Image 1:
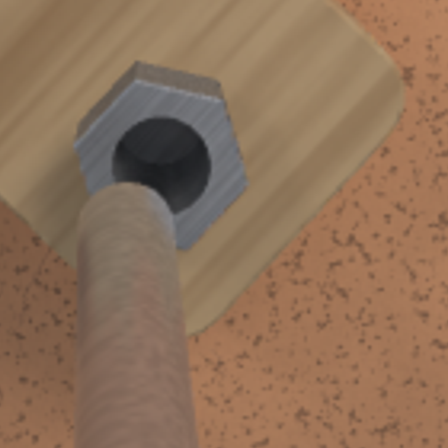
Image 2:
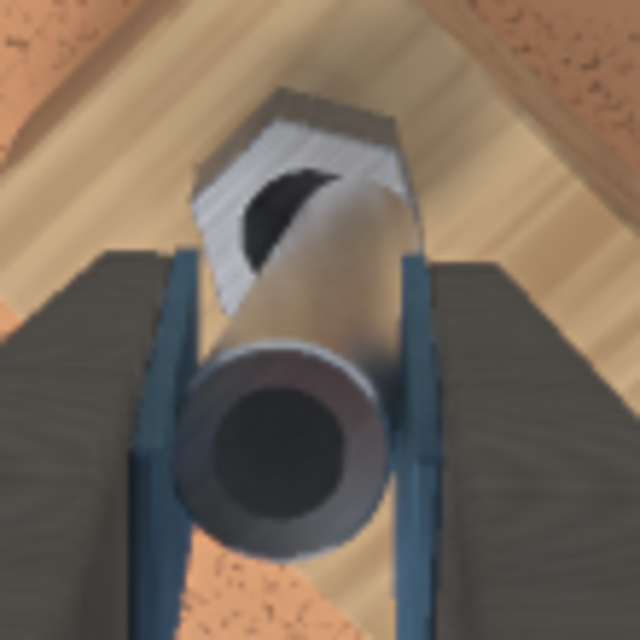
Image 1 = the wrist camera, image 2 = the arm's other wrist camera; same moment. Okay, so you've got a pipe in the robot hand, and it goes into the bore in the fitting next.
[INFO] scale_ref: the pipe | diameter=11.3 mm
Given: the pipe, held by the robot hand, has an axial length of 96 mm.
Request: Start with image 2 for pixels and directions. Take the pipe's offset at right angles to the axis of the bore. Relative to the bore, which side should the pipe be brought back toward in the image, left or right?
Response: Left
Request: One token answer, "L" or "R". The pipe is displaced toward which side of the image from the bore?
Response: R
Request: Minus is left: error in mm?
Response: 4.3 mm
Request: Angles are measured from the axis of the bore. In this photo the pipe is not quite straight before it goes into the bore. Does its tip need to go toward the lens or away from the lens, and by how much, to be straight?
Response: Toward the lens, 11.7°
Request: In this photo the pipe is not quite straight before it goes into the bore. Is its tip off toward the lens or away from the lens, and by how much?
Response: Away from the lens, 11.7°
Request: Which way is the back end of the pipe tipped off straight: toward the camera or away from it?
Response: The back end is tipped toward the camera.
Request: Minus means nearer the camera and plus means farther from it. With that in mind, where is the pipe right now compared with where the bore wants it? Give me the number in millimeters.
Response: -3.6 mm
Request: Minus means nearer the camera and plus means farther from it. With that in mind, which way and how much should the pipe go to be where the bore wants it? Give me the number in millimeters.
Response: +3.6 mm
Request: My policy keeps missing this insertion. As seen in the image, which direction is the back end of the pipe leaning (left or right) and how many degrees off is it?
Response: Left, 2.5 degrees
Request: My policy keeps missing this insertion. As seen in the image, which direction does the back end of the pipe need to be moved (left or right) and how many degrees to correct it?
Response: Right, 2.5 degrees
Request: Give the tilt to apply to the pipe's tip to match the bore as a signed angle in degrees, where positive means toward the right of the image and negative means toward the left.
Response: -2.5°
